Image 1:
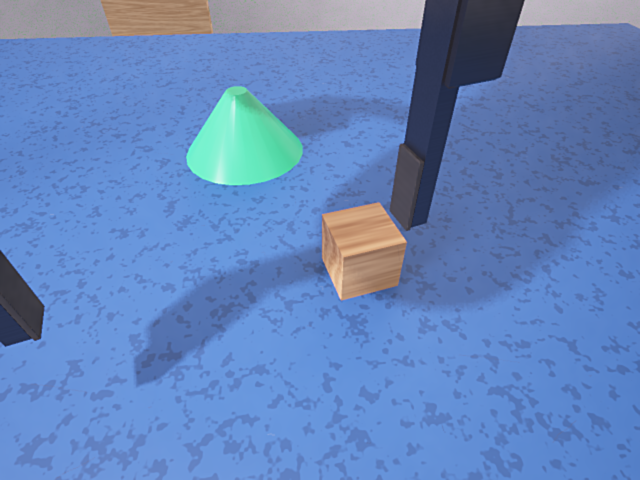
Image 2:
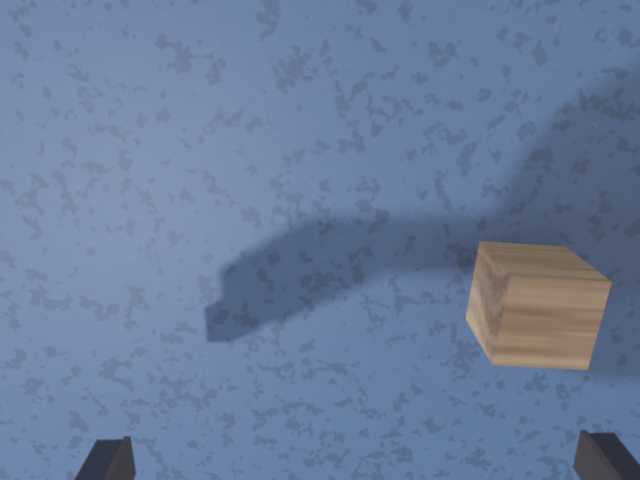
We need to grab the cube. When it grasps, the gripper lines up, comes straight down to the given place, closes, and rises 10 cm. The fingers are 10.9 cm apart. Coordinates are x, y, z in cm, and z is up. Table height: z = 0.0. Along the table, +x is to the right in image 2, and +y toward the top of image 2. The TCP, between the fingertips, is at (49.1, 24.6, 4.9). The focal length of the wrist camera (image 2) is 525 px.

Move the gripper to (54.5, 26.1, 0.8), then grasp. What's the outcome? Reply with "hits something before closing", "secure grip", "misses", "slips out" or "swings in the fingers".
secure grip
